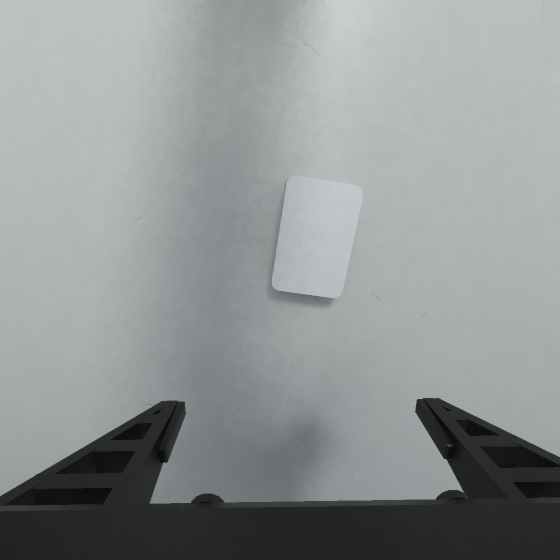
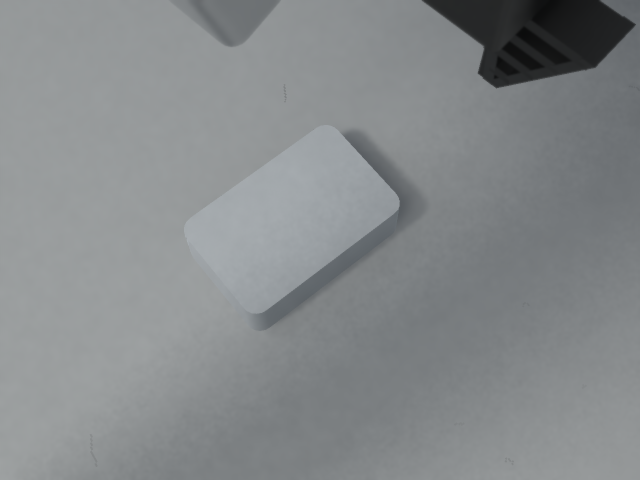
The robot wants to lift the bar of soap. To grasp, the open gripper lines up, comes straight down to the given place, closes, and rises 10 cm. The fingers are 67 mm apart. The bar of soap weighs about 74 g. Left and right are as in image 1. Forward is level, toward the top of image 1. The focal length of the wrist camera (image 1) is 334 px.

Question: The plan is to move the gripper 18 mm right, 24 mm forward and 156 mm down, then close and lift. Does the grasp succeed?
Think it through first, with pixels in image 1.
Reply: Open fingertips: (262, 237) and (355, 237)
Their height above the table: 10 mm
Way in: clear.
The fingers overlap it by 14 mm from their tips.
Width at the pads: 51 mm
Once gripped, the pads press on it about 10° from head-on.
Weight: about 74 g
Center of mass: (313, 237), 1 mm horizontally from the middle of where it's gripped
The pads can hold that.
Answer: Yes

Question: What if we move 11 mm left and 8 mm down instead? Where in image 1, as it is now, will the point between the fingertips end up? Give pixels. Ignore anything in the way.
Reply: (265, 389)

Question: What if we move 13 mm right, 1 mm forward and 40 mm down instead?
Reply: (326, 339)

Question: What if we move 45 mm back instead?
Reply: (298, 521)

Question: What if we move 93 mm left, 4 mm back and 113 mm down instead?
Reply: (135, 294)

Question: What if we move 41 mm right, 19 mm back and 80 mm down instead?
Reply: (365, 340)

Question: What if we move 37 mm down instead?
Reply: (293, 345)

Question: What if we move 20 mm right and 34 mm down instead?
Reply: (345, 349)

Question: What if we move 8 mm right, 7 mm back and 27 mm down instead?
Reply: (316, 376)
